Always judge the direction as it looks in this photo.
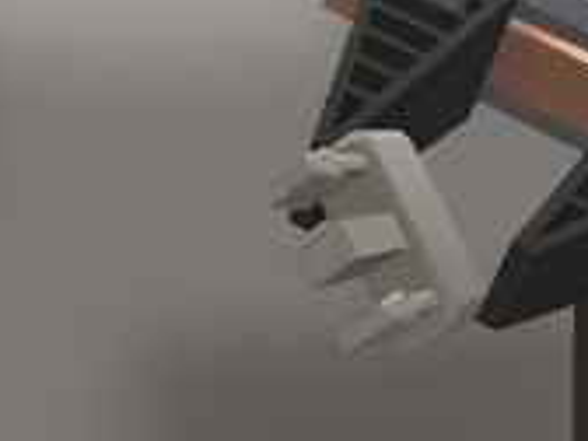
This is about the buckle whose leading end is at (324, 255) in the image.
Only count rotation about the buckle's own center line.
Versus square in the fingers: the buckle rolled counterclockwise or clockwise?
clockwise

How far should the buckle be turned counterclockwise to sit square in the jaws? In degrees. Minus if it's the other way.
32
